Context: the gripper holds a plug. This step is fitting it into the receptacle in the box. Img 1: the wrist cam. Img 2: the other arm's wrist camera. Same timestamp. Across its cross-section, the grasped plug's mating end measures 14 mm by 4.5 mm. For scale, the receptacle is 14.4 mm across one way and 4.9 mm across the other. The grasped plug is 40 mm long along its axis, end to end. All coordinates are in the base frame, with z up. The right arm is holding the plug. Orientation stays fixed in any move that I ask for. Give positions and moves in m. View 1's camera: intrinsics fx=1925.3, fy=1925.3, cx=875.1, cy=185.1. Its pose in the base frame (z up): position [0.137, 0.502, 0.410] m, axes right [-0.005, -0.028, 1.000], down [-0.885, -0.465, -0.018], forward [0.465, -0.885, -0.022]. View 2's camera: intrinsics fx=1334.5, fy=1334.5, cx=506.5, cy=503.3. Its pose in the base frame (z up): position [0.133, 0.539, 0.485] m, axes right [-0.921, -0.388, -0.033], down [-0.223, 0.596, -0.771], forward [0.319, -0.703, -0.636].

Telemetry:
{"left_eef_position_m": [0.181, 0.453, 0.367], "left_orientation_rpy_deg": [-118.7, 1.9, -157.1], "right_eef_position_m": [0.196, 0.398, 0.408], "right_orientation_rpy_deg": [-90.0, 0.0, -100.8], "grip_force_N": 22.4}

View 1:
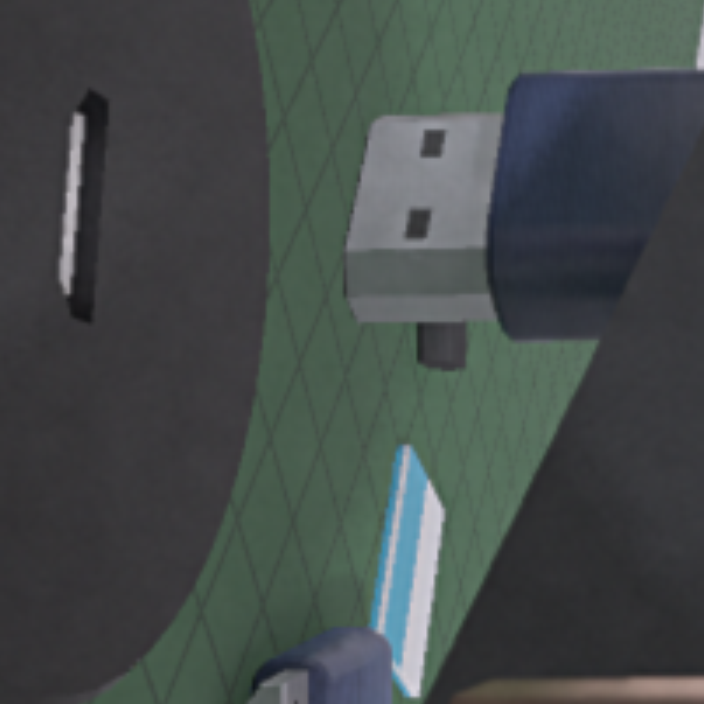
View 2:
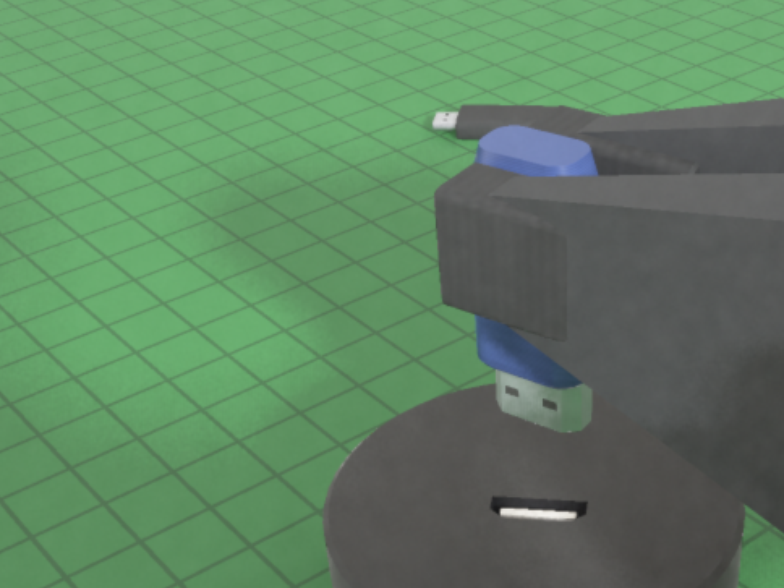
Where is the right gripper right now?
[0.196, 0.398, 0.408]
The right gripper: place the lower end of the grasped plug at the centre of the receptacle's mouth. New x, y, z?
[0.197, 0.398, 0.391]
